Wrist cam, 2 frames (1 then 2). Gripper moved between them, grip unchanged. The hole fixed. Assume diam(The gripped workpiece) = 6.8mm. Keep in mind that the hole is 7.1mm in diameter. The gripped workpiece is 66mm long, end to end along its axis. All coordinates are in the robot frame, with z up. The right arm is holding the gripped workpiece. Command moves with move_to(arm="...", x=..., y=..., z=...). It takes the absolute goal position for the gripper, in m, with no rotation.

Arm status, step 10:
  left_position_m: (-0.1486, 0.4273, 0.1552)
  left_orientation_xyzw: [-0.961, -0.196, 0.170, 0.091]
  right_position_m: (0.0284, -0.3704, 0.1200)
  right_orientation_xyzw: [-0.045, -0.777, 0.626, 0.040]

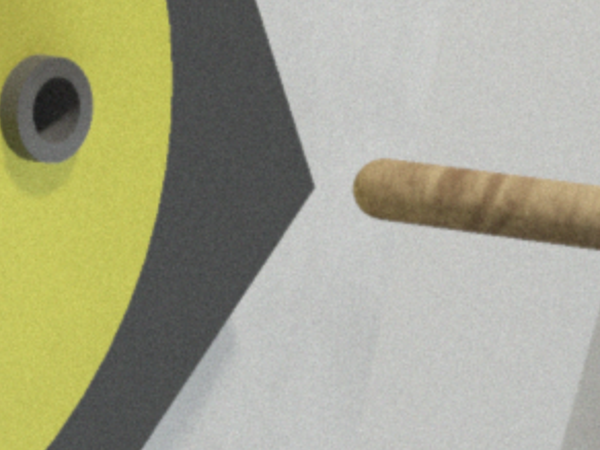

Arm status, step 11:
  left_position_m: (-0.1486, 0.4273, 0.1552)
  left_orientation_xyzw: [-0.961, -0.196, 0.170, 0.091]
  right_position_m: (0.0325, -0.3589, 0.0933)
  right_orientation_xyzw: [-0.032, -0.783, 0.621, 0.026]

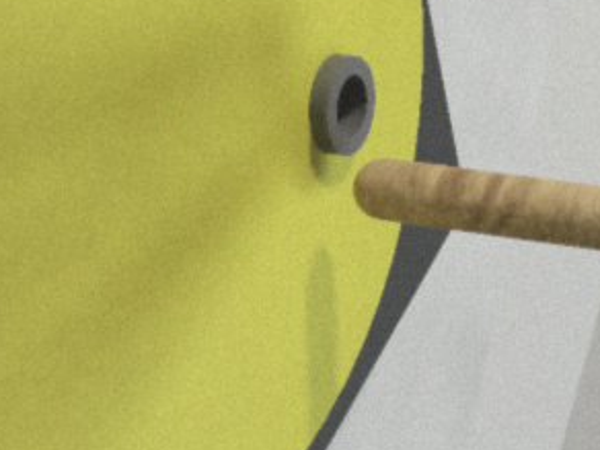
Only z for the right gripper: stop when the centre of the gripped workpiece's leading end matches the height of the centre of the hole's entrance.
move_to(arm="right", x=0.0325, y=-0.3589, z=0.0908)

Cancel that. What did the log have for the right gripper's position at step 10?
(0.0284, -0.3704, 0.1200)
